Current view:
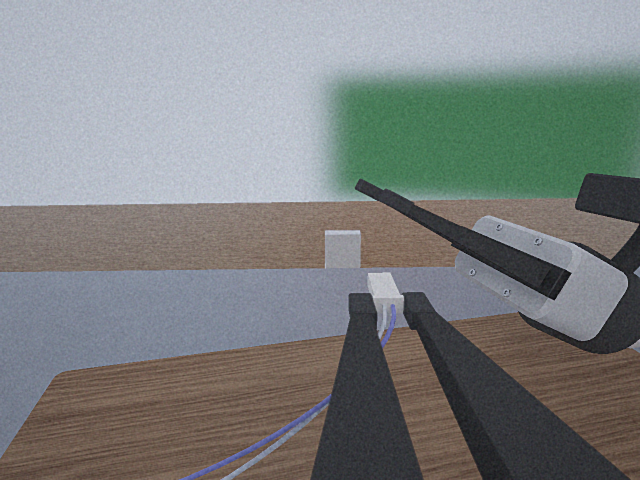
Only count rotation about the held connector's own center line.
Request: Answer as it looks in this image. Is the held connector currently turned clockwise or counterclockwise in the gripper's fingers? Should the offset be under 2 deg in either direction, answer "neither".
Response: neither
